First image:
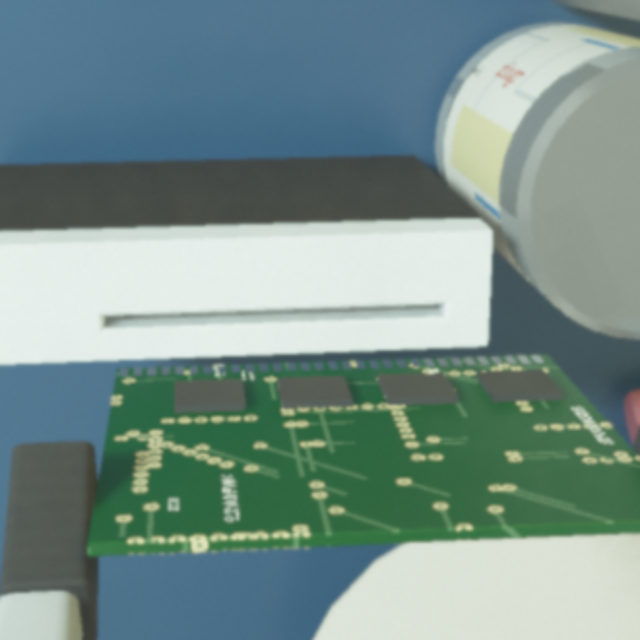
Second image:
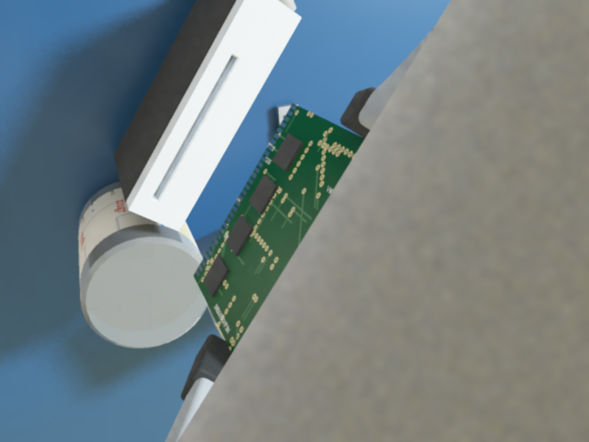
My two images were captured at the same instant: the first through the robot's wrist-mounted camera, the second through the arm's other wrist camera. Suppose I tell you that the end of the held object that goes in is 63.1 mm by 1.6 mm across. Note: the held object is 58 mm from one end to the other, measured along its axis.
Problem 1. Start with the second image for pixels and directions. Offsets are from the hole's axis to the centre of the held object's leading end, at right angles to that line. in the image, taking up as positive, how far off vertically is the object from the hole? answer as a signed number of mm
-7.7 mm
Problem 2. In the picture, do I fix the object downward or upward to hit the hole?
Fix it upward in the picture.
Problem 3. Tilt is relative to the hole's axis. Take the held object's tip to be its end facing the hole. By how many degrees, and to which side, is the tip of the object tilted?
2° to the left
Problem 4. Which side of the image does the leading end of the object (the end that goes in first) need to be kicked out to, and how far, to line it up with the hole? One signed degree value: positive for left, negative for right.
-2°
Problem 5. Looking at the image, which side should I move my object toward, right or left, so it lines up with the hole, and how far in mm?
Left, 4.8 mm
